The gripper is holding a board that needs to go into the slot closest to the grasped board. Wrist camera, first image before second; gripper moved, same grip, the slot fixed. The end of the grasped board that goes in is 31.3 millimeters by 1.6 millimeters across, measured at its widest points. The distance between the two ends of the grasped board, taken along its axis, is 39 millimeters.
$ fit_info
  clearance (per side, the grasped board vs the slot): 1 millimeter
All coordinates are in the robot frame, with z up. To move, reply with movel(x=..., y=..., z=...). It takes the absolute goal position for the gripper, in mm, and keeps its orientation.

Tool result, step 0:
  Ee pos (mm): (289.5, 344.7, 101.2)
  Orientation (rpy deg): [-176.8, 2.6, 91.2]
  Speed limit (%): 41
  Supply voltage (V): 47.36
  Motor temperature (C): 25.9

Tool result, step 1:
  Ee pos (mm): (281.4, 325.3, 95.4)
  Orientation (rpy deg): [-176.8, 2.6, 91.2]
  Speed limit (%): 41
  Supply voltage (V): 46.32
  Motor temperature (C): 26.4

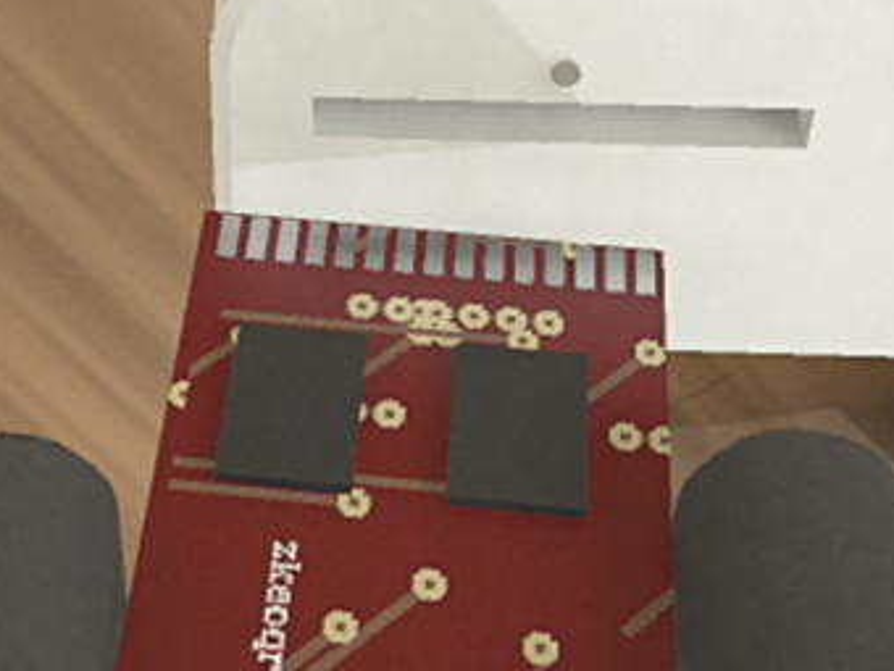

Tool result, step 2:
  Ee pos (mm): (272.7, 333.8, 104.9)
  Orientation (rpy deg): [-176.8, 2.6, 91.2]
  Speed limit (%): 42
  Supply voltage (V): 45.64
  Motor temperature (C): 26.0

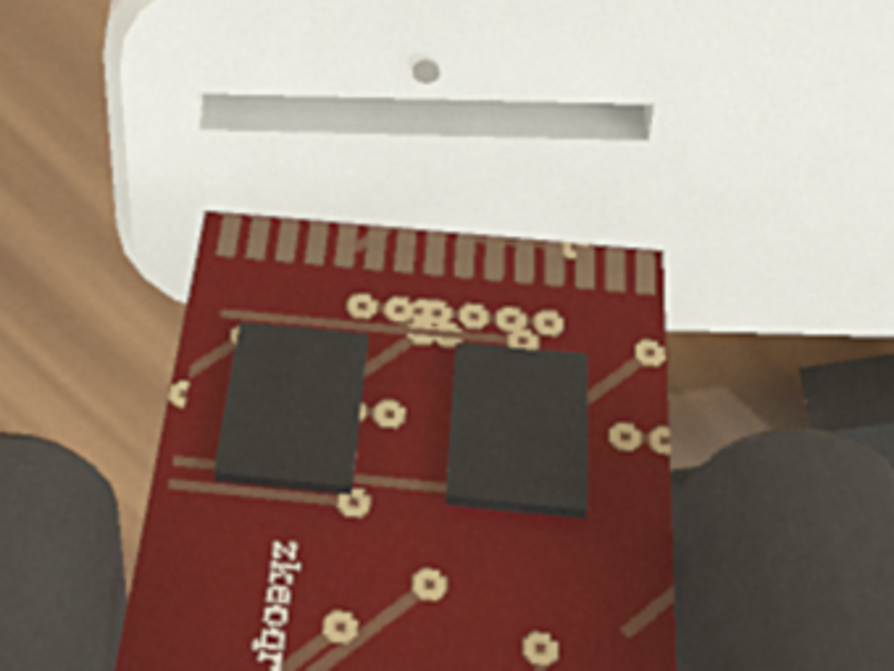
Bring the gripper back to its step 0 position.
movel(x=289.5, y=344.7, z=101.2)
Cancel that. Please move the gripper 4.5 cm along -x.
movel(x=227.7, y=333.8, z=104.9)
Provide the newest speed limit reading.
42%
